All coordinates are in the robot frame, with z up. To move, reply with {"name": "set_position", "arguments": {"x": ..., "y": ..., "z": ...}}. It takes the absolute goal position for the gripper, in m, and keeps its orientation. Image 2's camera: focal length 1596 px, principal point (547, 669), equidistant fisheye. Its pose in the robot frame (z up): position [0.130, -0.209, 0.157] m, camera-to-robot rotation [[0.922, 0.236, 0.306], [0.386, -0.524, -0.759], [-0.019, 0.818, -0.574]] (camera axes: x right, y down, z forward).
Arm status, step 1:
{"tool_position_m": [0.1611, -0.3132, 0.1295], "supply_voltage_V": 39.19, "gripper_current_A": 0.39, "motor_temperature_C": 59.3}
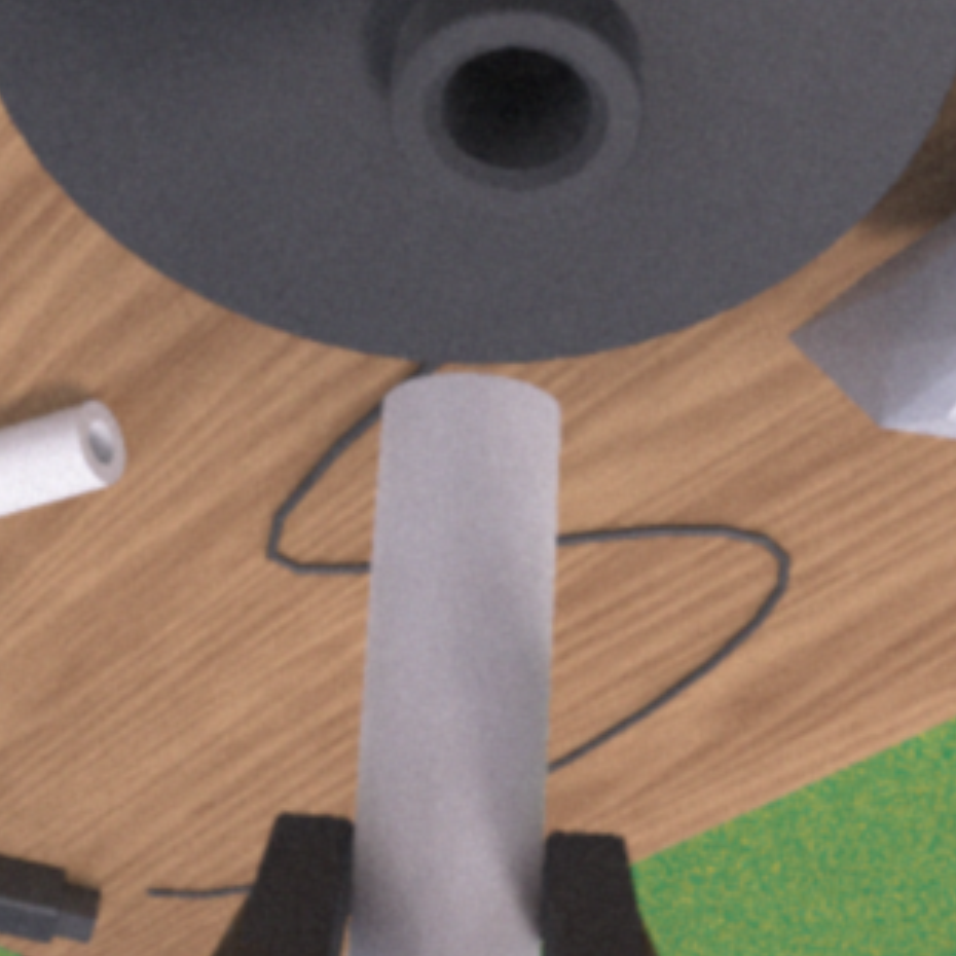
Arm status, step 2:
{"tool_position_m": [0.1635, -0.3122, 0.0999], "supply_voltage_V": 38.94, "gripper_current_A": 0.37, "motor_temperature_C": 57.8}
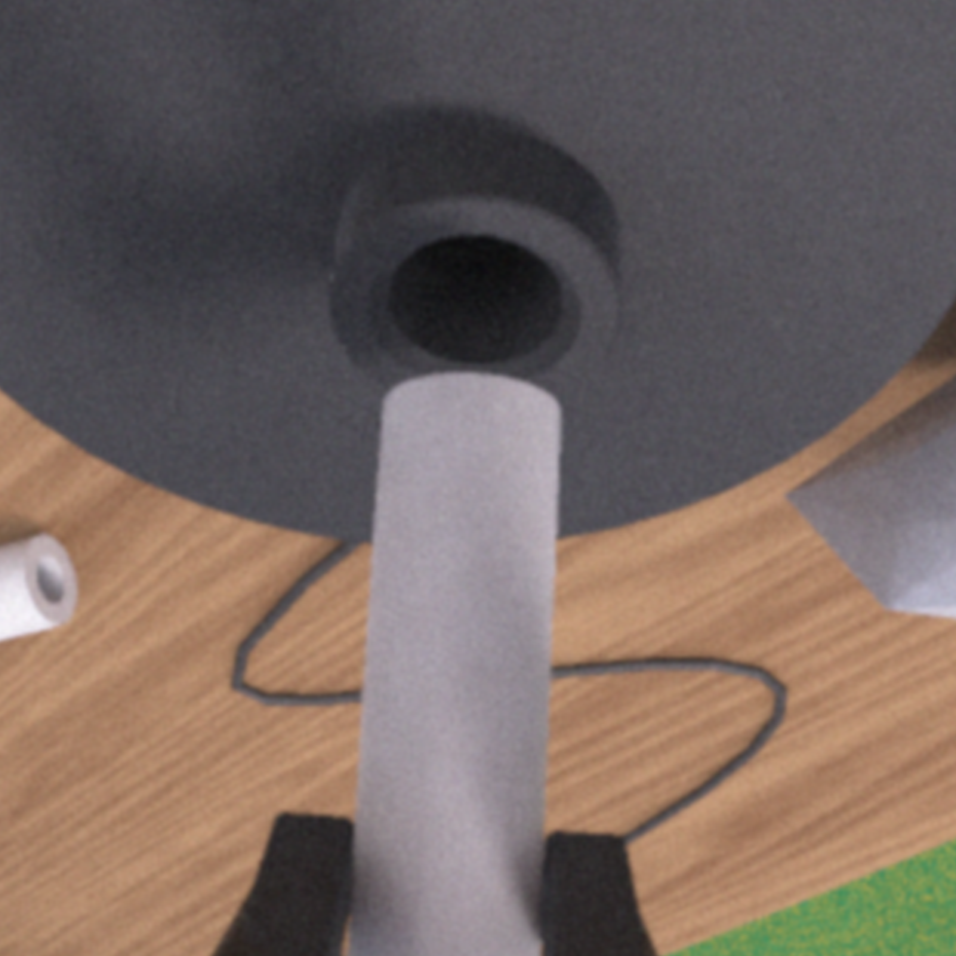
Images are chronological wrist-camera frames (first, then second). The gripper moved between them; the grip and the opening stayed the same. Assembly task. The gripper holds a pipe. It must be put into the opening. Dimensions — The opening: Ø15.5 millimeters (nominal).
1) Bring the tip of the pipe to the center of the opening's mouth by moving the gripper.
{"name": "set_position", "arguments": {"x": 0.1632, "y": -0.3126, "z": 0.0878}}

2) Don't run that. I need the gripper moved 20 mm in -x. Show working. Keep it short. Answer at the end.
Now at [0.1635, -0.3122, 0.0999]
Move by [-0.0200, 0.0000, 0.0000]
x: 0.1635 - 0.0200 = 0.1435
y: -0.3122 + 0.0000 = -0.3122
z: 0.0999 + 0.0000 = 0.0999
Answer: {"name": "set_position", "arguments": {"x": 0.1435, "y": -0.3122, "z": 0.0999}}

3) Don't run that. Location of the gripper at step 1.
[0.1611, -0.3132, 0.1295]

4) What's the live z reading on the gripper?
0.0999 m
